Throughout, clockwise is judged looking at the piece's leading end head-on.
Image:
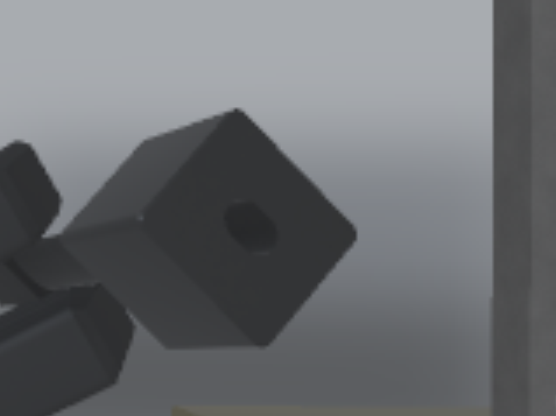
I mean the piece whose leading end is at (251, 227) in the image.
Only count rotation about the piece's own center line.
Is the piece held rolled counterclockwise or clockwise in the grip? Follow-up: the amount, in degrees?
counterclockwise, 15.5°
